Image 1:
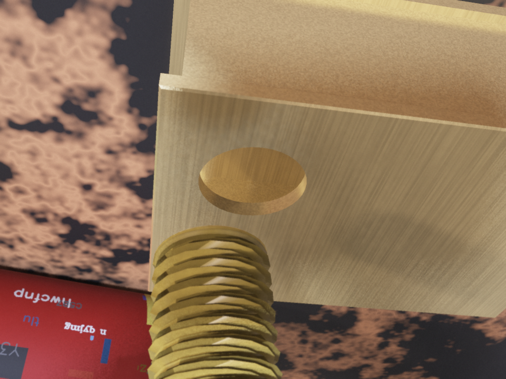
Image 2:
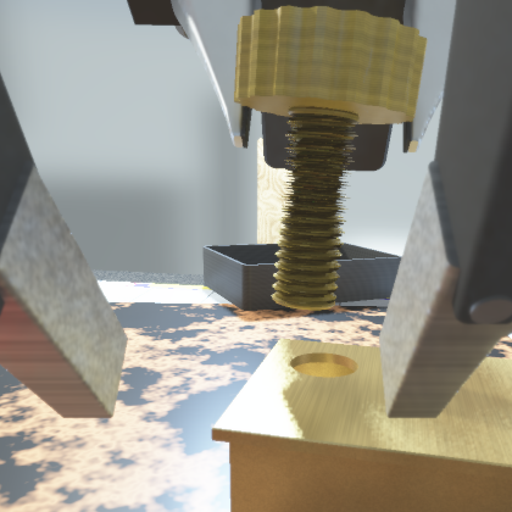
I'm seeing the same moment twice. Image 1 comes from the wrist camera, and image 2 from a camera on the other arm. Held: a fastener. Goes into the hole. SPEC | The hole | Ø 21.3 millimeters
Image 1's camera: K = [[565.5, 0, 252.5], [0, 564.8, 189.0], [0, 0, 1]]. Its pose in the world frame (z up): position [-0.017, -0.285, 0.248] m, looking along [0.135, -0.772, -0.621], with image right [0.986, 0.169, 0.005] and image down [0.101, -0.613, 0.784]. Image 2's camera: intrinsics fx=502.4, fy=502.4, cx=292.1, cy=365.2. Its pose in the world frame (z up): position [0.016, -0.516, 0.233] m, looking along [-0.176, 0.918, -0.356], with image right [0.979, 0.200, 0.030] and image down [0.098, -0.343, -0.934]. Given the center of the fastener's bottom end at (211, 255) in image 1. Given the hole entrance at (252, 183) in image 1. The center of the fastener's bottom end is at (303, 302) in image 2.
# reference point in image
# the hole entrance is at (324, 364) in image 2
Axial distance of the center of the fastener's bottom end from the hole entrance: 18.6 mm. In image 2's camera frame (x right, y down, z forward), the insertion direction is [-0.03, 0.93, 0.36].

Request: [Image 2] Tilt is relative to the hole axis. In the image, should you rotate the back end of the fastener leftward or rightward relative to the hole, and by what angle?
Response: Leftward, 4°
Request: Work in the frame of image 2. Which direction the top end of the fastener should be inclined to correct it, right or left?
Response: It should be inclined to the left.
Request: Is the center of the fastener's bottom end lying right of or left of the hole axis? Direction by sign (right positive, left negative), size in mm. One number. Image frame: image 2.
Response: -7.2
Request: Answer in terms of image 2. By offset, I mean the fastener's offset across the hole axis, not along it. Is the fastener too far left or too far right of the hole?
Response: left
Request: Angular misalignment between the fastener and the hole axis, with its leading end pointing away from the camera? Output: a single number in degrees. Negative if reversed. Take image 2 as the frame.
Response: 0
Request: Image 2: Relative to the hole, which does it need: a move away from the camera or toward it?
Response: toward
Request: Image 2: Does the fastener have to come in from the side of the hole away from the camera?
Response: Yes
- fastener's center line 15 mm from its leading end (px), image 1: (213, 338)
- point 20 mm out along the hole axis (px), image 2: (327, 301)
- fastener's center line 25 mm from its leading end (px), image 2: (312, 217)
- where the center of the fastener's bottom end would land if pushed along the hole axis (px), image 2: (301, 359)
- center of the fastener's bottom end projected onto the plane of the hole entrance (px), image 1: (215, 172)
